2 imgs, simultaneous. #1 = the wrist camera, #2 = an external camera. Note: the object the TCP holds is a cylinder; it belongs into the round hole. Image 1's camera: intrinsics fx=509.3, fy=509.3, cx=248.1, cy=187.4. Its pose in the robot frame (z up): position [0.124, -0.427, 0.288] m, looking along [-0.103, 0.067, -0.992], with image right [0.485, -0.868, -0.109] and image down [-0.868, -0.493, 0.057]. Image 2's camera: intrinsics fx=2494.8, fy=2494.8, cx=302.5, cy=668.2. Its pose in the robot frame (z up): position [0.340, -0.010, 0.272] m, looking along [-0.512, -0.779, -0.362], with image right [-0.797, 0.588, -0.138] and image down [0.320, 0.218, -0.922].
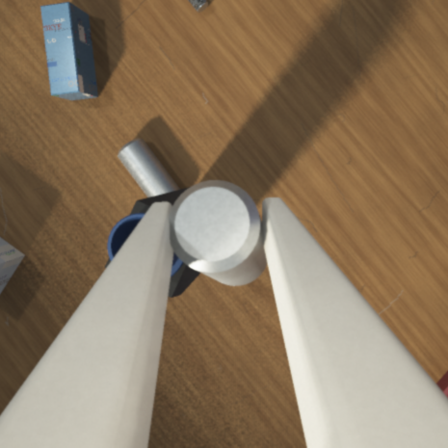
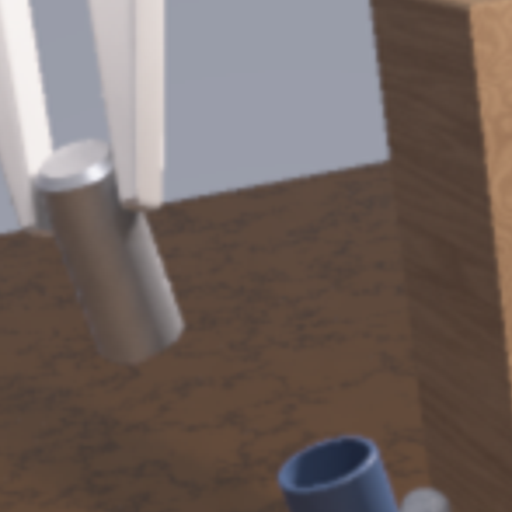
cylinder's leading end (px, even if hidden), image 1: (236, 252)
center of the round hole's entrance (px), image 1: (138, 244)
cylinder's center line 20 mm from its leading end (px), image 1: (226, 241)
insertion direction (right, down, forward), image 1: [0.01, 0.17, 0.99]
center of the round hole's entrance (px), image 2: (326, 462)
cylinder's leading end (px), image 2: (143, 344)
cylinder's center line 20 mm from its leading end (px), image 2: (111, 257)
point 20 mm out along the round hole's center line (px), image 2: (294, 373)
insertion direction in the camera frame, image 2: [0.31, 0.81, 0.49]
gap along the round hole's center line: 28.6 mm
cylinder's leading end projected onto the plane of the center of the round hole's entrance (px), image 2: (191, 468)
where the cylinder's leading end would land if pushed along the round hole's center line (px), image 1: (239, 256)
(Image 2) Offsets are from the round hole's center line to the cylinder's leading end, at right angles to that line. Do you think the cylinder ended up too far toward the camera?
No
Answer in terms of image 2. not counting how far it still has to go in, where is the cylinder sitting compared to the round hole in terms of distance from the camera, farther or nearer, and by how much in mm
farther, 19.7 mm
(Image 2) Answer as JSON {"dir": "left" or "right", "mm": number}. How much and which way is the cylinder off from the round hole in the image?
{"dir": "left", "mm": 25.5}
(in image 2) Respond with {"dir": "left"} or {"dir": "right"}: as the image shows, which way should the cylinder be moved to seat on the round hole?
{"dir": "right"}
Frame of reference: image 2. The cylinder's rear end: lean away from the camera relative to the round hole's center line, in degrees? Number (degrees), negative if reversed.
-6
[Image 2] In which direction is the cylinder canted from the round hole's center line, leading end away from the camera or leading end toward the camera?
away
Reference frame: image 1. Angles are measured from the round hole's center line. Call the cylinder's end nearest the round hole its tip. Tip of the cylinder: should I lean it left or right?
Left.
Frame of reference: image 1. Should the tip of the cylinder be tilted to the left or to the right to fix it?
The tip should be tilted to the left.
